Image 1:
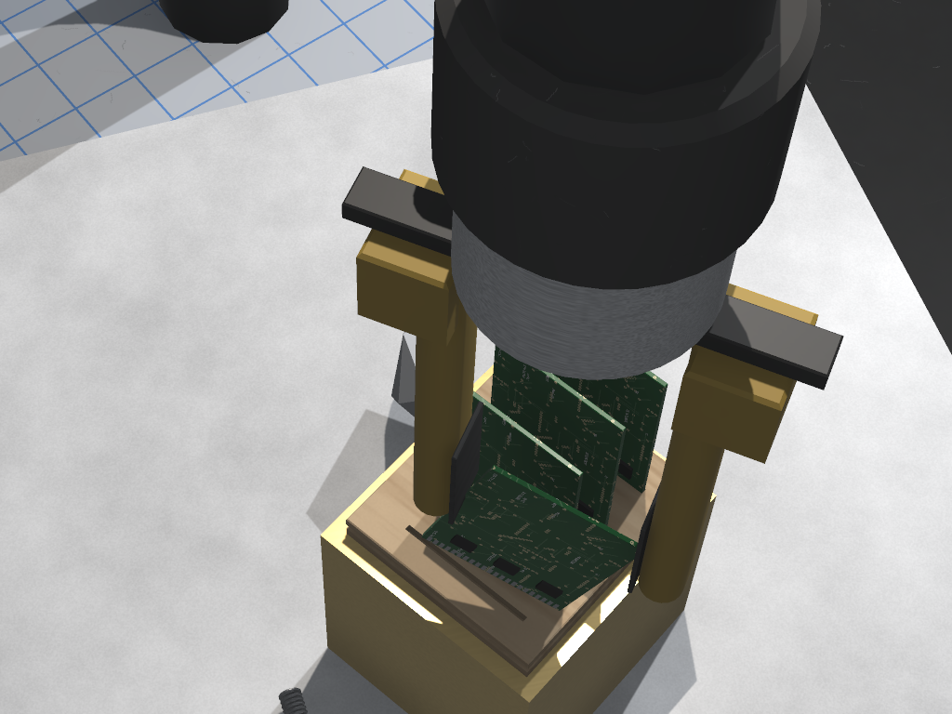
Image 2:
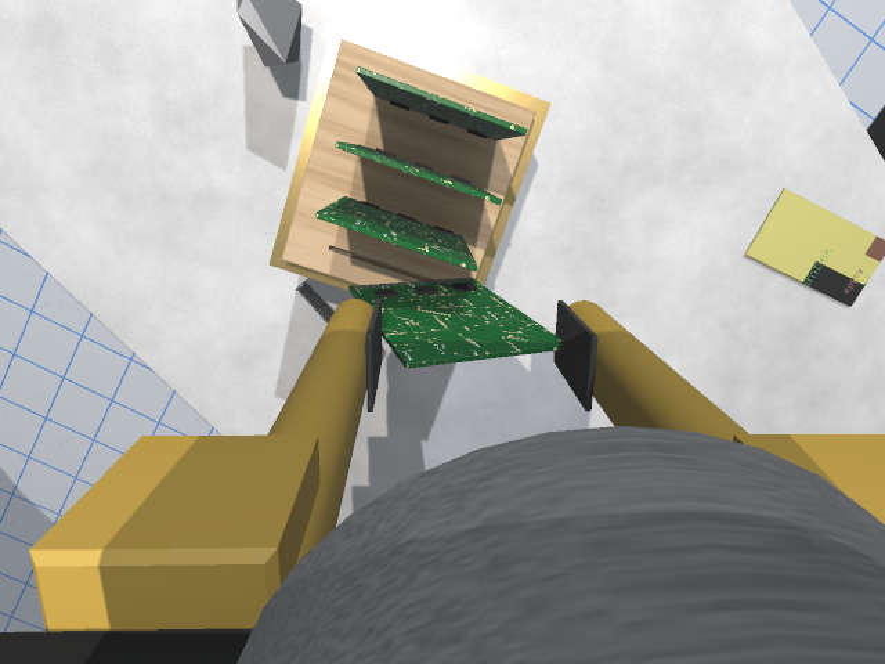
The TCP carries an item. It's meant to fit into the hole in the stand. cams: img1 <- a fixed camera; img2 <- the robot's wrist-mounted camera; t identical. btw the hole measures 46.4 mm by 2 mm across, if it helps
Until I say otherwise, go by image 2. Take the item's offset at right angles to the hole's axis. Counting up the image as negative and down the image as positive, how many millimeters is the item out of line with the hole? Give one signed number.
+3.5 mm
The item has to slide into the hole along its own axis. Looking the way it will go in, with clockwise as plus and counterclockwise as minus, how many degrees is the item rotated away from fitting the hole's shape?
-18.1°
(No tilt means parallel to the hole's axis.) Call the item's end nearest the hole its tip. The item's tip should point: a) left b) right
b
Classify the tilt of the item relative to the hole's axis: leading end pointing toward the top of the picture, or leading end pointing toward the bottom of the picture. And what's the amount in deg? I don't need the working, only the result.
4.8° up
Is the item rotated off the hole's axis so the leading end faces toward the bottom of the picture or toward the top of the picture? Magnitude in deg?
4.8° up
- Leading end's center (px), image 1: [491, 572]
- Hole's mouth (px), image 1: [465, 572]
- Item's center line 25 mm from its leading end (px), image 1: [518, 550]
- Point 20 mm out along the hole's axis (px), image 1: [467, 542]
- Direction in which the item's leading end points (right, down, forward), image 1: [-0.29, 0.33, 0.90]
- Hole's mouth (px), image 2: [388, 267]
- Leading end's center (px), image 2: [412, 283]
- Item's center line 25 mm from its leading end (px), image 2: [435, 304]
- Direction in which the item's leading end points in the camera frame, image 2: [-0.34, -0.35, 0.87]
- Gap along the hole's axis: 14.1 mm
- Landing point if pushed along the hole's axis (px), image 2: [412, 275]
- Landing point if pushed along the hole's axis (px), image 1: [489, 593]
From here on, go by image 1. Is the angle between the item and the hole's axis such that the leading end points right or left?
Left
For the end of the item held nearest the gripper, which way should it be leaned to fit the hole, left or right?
left
